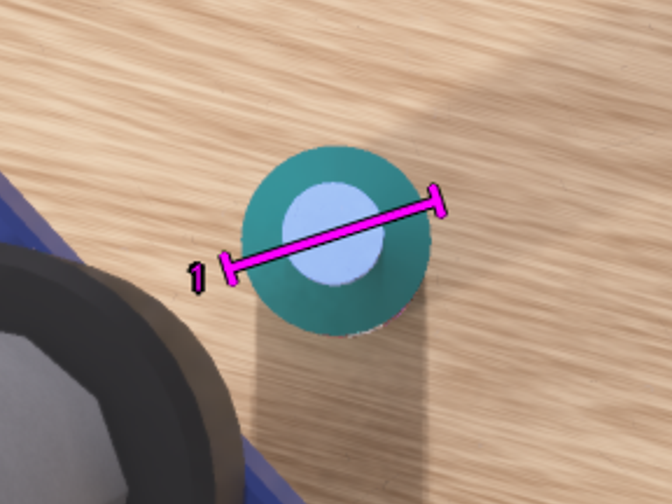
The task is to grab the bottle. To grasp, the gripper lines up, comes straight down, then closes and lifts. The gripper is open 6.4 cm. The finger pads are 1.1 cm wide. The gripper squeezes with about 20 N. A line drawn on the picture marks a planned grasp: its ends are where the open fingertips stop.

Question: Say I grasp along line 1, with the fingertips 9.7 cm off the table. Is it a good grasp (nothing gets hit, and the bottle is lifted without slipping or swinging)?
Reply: Yes
